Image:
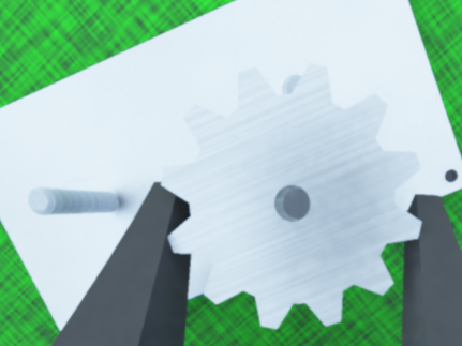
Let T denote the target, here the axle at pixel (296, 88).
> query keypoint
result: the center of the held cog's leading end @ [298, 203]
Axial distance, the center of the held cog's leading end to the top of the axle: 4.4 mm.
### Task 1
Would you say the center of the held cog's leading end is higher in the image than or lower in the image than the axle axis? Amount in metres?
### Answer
Lower, 0.027 m
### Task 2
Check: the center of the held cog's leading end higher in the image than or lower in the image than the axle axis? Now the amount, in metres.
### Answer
Lower, 0.027 m
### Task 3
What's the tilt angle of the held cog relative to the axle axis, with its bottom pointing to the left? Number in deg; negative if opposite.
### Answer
0
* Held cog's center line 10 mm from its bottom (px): [294, 203]
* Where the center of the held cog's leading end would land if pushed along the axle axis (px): [299, 203]
